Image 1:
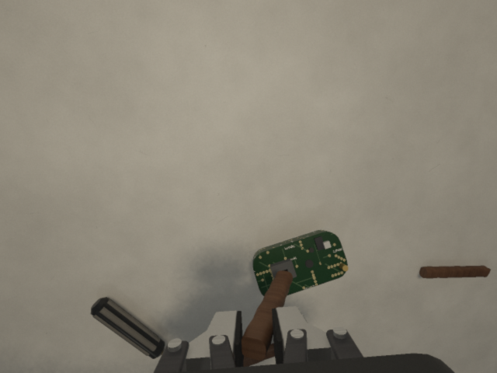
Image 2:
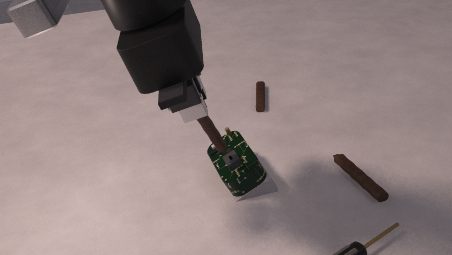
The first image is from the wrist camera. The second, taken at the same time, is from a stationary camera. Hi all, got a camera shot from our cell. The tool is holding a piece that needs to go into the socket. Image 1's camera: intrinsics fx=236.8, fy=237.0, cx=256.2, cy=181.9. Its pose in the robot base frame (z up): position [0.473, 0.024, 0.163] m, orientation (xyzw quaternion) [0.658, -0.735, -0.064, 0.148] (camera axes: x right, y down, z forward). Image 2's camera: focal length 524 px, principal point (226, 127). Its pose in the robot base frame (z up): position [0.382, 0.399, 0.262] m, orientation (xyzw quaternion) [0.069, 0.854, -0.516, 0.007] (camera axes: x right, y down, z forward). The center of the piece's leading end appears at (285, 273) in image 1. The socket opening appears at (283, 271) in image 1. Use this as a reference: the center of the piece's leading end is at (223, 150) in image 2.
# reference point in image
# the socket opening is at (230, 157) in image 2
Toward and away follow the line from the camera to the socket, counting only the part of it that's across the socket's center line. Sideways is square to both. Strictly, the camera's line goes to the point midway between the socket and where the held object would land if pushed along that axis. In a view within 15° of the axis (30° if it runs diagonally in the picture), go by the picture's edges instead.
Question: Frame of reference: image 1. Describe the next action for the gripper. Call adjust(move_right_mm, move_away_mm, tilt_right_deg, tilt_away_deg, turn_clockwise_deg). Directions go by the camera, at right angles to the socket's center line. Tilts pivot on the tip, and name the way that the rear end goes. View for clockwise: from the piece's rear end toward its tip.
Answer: adjust(-0.8, 1.0, 18, 2, -20)
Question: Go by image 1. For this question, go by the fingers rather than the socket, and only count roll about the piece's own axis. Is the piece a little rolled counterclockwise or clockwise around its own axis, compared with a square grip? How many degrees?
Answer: Hard to tell from this view: probably between 11 degrees clockwise and 19 degrees counterclockwise. I'd look again from closer, or from another side.
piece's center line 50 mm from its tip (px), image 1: (269, 310)
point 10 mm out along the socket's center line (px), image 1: (285, 275)
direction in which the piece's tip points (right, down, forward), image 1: [0.28, 0.00, 0.96]
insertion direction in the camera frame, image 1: [-0.01, 0.11, 0.99]
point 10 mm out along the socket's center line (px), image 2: (225, 150)
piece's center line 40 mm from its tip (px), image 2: (207, 124)
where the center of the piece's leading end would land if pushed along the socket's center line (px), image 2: (229, 158)
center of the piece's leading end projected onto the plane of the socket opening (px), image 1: (284, 270)
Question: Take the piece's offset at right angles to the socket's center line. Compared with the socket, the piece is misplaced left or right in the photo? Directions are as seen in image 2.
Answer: Left
